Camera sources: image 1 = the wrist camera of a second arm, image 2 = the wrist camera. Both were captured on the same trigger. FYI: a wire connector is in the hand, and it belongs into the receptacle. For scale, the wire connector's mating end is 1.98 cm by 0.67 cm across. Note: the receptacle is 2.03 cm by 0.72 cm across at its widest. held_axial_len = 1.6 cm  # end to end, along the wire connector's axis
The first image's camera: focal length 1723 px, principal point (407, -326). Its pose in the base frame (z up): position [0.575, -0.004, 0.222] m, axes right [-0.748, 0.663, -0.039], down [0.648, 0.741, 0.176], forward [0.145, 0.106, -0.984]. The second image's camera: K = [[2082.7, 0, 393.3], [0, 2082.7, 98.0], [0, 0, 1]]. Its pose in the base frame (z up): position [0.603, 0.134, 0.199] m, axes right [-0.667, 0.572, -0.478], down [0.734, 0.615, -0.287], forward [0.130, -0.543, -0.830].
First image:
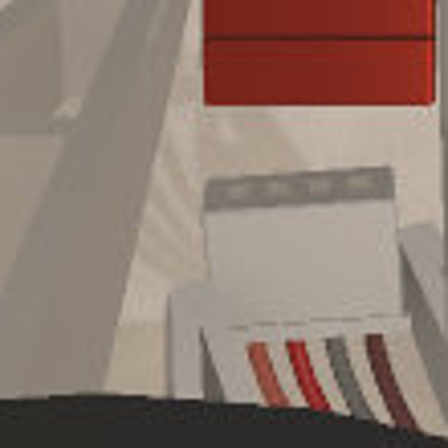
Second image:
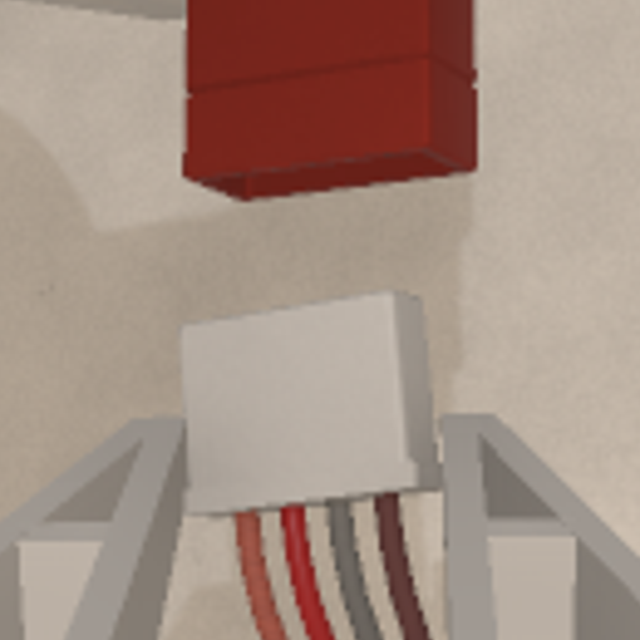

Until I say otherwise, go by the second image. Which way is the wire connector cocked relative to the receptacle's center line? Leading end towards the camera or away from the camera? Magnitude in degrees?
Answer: towards, 1°

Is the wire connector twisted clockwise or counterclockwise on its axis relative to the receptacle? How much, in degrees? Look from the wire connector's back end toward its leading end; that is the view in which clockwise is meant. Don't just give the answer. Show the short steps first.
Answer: Across its leading end, its midline runs from (195, 328) to (408, 292)
Matched to the receptacle, that would run from (196, 328) to (407, 292)
So it's rolled about 1° clockwise
Answer: clockwise, 1°

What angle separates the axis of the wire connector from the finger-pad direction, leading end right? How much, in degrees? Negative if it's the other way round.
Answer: -5

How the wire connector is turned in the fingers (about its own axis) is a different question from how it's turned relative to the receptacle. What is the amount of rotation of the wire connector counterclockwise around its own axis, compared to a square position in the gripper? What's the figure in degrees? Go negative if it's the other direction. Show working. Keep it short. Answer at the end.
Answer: Across its leading end, its midline runs from (195, 328) to (408, 292)
Square in the fingers, that would run from (179, 322) to (419, 299)
So it's rolled about 24° counterclockwise
Answer: 24

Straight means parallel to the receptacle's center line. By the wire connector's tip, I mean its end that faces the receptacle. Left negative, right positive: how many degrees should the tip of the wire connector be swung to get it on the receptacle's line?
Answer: 5°
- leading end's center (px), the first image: (298, 188)
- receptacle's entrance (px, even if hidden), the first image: (321, 85)
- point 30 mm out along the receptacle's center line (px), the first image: (324, 344)
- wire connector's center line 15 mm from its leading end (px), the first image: (310, 311)
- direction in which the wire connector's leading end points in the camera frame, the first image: [-0.06, -0.96, -0.28]
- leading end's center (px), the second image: (299, 310)
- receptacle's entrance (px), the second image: (329, 176)
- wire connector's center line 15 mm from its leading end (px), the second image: (314, 495)
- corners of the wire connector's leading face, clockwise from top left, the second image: (174, 324), (390, 287), (425, 297), (214, 332)
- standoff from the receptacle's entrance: 11.2 mm
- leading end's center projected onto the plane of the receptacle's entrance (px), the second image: (299, 177)
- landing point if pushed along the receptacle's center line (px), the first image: (296, 88)

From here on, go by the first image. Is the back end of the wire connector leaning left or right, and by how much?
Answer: Right, 4°
